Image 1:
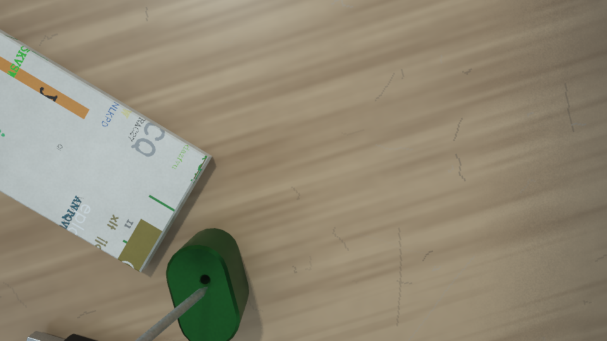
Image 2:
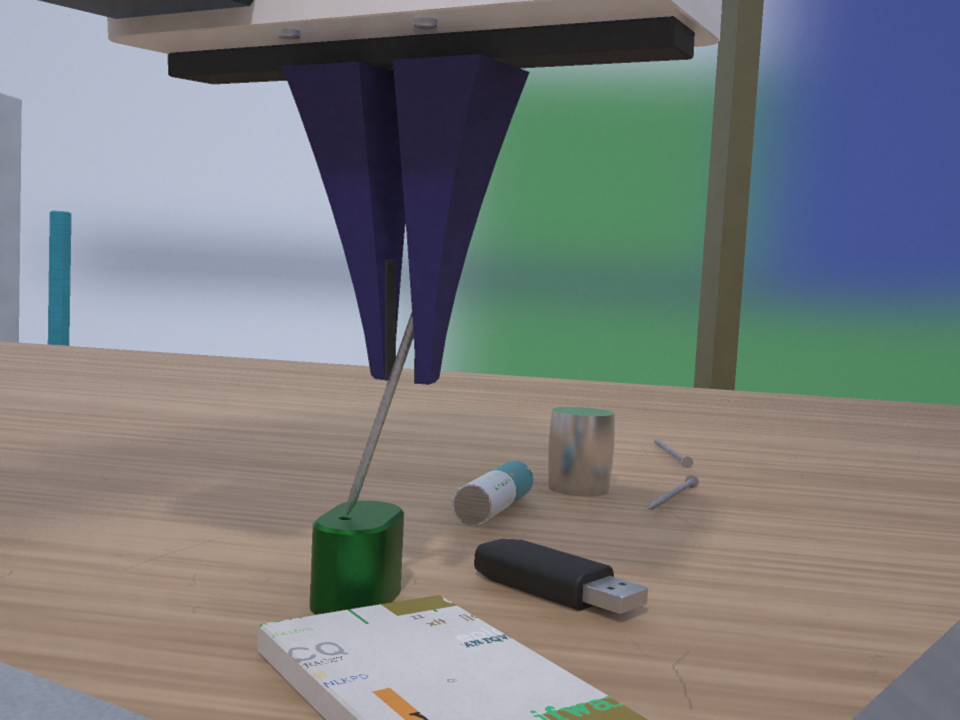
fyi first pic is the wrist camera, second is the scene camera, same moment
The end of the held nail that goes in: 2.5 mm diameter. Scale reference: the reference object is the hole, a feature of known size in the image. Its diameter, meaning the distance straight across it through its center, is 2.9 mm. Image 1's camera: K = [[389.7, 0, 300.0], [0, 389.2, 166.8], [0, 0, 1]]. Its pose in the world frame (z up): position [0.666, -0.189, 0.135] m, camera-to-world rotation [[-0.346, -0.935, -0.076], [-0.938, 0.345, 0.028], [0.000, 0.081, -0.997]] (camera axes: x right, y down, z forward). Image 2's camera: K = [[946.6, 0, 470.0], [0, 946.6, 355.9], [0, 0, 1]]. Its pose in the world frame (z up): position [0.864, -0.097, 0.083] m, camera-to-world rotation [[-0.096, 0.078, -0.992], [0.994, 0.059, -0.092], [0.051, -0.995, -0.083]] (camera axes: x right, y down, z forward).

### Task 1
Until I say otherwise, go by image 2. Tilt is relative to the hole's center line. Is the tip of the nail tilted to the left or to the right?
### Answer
The tip is tilted to the left.
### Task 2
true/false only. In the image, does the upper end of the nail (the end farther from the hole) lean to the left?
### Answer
false
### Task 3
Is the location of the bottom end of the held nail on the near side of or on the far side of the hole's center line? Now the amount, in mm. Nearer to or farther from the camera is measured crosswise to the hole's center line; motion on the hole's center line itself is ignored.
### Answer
2.2 mm to the far side
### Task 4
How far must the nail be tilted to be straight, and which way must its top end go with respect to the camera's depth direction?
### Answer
6.2 degrees, top end away from the camera
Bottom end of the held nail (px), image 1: (207, 287)
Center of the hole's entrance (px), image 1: (204, 280)
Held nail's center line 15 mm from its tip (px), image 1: (178, 311)
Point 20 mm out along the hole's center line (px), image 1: (184, 310)
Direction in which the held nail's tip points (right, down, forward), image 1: [0.28, -0.14, 0.95]
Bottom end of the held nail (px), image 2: (347, 515)
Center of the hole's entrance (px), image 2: (345, 518)
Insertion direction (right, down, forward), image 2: [-0.05, 1.00, 0.08]
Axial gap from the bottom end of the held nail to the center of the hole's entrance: 0.2 mm
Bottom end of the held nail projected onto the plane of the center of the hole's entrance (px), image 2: (347, 516)
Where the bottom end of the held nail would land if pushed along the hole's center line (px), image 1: (207, 287)
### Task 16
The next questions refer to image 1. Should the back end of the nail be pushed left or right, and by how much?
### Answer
Right, 16.5°
